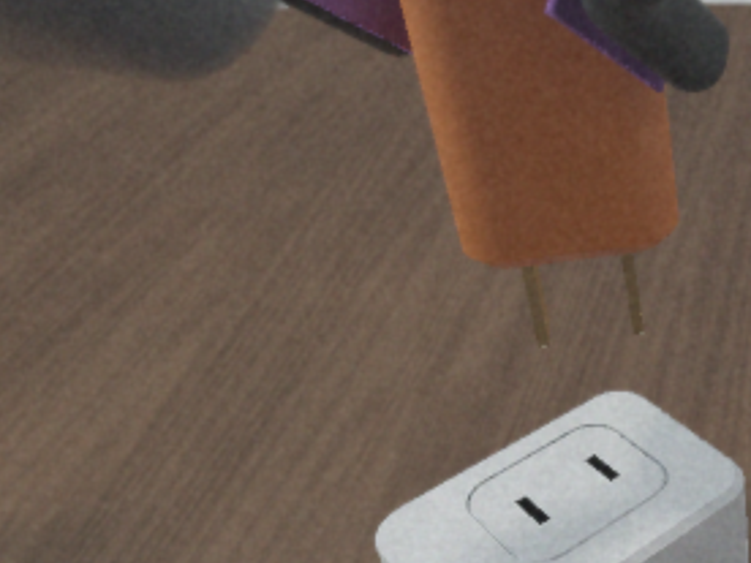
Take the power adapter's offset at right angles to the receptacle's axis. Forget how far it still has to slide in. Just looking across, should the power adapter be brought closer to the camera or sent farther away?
closer
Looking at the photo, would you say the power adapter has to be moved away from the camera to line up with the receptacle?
No
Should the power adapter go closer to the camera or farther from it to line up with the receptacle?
Closer
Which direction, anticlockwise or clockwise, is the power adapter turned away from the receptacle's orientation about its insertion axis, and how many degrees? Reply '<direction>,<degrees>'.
clockwise,34
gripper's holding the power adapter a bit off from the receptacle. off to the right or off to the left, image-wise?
to the right
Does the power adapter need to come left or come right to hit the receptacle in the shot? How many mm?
Left, 7 mm
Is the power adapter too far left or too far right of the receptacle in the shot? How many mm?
Right, 7 mm
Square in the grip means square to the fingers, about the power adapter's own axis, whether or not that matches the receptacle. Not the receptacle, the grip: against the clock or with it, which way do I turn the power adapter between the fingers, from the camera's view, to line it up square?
with
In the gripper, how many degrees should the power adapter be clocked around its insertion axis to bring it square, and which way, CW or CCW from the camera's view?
30° CW
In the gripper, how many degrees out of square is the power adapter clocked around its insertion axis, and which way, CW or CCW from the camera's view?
30° CCW
